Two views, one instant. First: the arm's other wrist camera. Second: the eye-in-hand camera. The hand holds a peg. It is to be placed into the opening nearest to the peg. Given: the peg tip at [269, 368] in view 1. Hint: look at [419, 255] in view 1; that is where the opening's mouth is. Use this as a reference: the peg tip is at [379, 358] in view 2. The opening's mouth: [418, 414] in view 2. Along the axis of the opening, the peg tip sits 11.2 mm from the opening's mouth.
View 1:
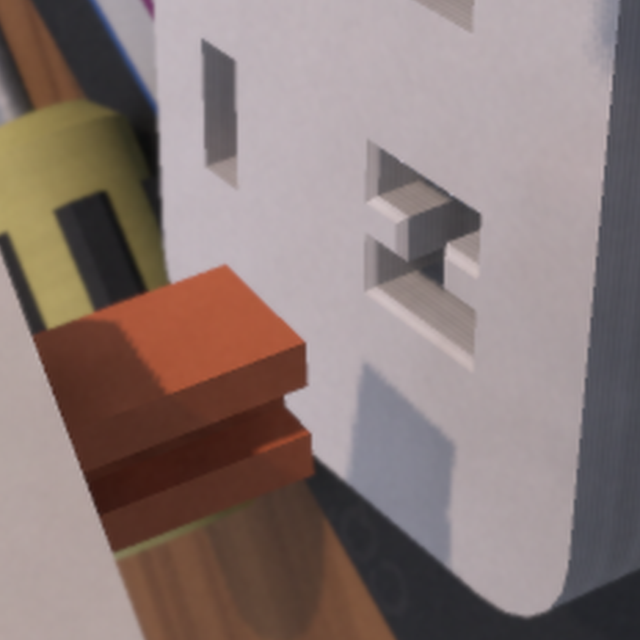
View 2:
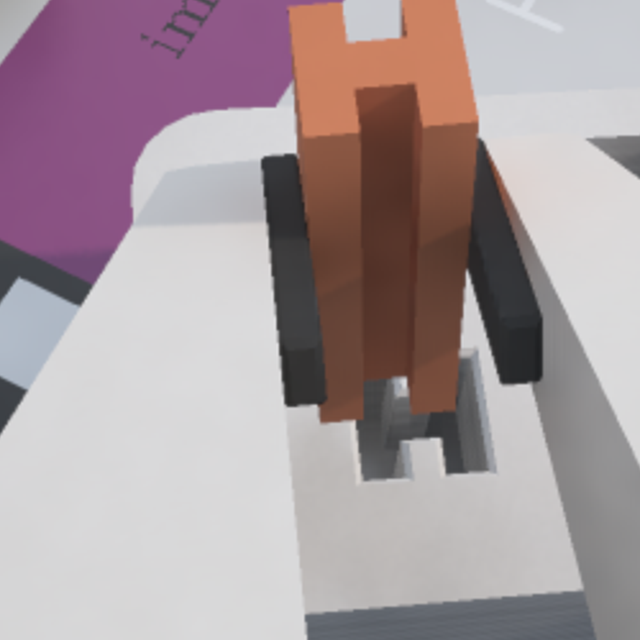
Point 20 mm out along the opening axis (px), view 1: [144, 361]
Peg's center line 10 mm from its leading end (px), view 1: [124, 424]
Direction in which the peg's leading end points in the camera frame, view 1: [0.91, -0.35, 0.23]
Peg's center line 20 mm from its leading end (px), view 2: [380, 201]
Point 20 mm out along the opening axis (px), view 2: [445, 300]
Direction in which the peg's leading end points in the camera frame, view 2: [0.01, 0.56, 0.83]
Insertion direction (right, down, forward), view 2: [-0.06, 0.49, 0.87]
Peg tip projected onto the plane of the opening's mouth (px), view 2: [369, 418]
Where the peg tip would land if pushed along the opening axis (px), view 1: [417, 310]

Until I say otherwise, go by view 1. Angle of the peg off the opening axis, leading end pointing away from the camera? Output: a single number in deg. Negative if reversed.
-6

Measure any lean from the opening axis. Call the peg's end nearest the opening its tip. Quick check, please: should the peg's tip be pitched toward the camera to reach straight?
No

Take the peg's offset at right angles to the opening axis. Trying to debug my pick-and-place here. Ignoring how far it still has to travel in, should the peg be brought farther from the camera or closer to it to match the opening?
Closer

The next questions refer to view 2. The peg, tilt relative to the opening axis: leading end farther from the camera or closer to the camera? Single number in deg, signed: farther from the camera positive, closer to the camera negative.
-4

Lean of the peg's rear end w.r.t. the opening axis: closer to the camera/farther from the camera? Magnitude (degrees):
4° farther

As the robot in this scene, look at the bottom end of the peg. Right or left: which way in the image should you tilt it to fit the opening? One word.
left

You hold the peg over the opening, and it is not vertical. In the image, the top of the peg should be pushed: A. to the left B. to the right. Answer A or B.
B
